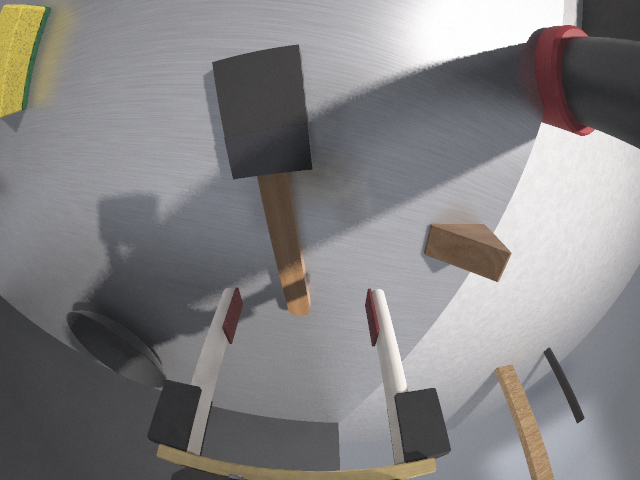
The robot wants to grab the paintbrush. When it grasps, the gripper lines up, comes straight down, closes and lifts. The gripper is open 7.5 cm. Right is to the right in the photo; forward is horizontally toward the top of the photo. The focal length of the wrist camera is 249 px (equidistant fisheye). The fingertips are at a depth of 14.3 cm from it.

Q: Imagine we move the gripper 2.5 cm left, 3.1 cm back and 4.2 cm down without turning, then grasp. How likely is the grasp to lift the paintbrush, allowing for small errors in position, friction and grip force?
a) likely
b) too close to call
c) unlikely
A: a

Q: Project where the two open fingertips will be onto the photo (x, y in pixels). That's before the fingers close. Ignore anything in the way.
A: (232, 284) and (323, 286)
